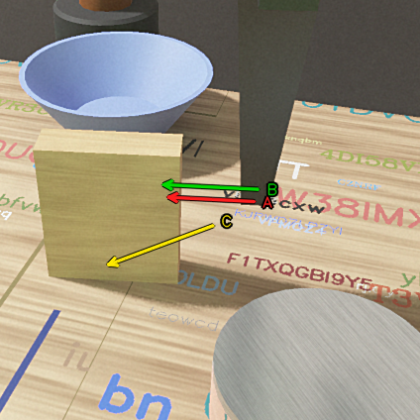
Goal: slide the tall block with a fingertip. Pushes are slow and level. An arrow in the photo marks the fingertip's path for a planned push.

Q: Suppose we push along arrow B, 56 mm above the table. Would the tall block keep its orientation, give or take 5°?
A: Yes
